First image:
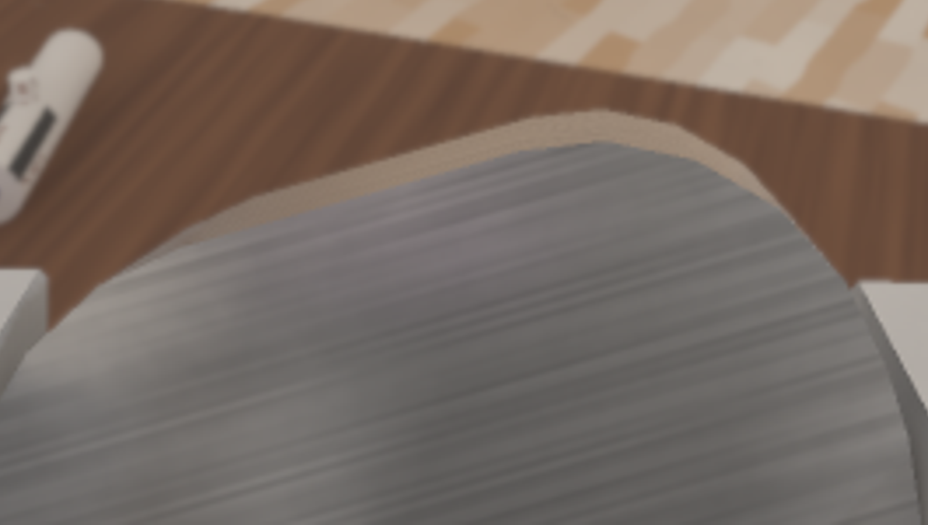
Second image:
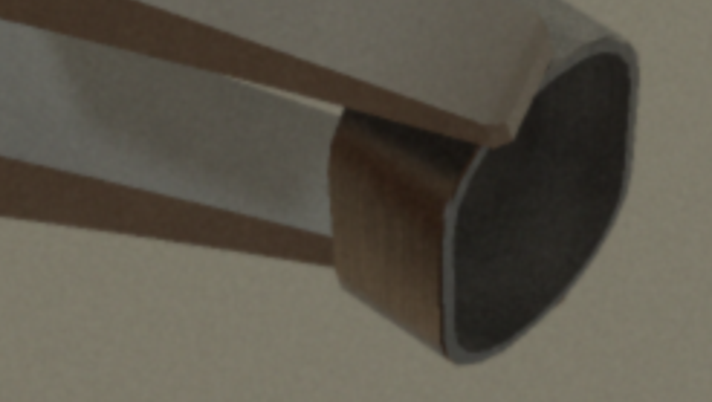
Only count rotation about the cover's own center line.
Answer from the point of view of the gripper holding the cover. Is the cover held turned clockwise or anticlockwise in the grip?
anticlockwise
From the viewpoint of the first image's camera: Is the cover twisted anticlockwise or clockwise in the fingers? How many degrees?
anticlockwise, 17°
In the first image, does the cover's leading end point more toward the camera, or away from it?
away
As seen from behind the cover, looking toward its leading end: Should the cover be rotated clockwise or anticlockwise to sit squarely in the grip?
clockwise
